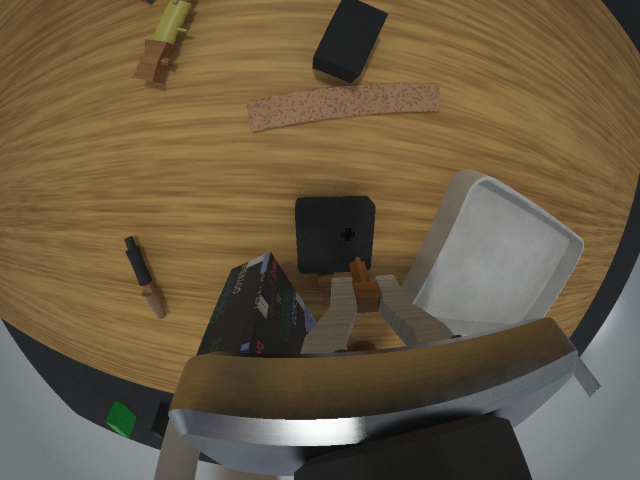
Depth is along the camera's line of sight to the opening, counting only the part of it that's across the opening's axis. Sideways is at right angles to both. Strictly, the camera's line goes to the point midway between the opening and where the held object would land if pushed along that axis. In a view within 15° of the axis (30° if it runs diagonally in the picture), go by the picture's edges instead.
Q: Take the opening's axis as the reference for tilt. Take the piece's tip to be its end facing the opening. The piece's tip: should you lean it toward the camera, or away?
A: away
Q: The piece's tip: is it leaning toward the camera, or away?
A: toward
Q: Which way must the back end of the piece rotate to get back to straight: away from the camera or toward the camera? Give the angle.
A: Toward the camera, 3°
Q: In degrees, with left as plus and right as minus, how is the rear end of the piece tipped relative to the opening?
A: +2°
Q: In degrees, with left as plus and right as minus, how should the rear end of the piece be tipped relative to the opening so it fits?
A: -2°
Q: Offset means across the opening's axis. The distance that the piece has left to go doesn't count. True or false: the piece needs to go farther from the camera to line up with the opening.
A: False
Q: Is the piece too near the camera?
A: No
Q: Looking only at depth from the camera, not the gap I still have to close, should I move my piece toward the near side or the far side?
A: Toward the near side.
